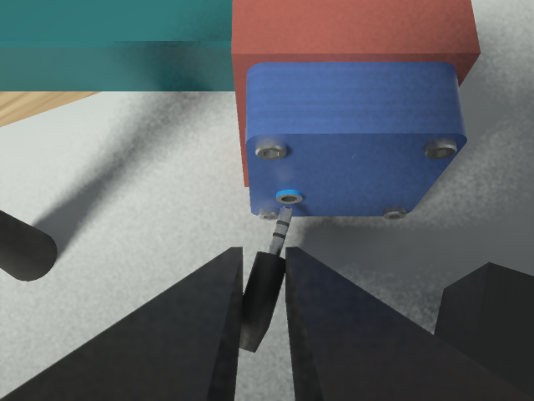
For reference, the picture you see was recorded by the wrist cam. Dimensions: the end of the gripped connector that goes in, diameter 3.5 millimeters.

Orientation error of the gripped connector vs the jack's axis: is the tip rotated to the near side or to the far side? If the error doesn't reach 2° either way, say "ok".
Near side
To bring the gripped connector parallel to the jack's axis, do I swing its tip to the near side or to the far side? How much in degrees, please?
4° to the far side
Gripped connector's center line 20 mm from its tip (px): (266,278)
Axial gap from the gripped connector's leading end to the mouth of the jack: 2.4 mm
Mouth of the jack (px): (289,198)
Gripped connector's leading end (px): (287,208)
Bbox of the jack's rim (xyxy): [281, 196, 297, 201]
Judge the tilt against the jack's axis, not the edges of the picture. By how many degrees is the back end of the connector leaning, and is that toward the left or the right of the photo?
18°, toward the left.
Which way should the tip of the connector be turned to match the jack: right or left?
Left
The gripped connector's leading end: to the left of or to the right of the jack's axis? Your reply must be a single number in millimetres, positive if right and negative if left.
-0.4
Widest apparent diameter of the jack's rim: 16 px
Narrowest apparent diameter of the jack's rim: 6 px
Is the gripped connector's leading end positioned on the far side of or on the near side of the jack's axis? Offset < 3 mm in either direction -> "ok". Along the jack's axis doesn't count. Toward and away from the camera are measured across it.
ok
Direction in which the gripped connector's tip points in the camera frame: [0.29, -0.92, 0.26]
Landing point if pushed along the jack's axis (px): (287,200)
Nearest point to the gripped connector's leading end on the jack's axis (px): (289,207)
